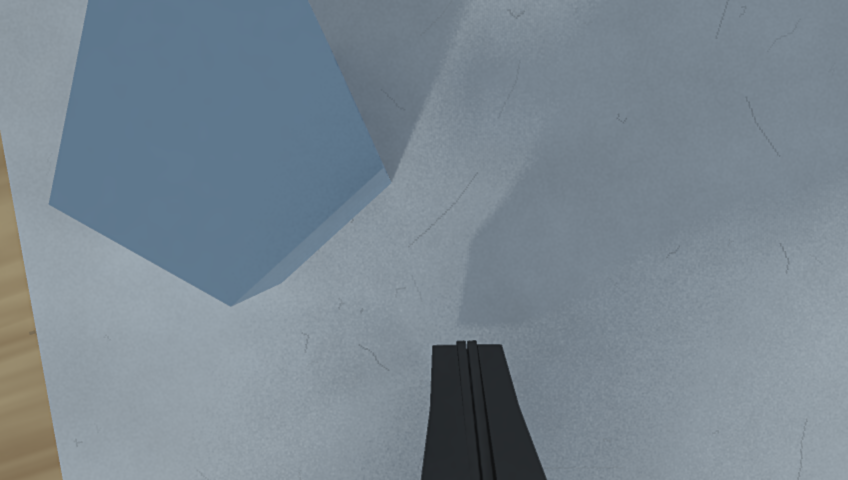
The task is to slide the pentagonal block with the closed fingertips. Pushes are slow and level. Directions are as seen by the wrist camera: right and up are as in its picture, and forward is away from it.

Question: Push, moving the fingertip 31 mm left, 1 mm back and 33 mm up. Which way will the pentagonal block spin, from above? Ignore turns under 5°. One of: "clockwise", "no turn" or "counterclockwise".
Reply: no turn
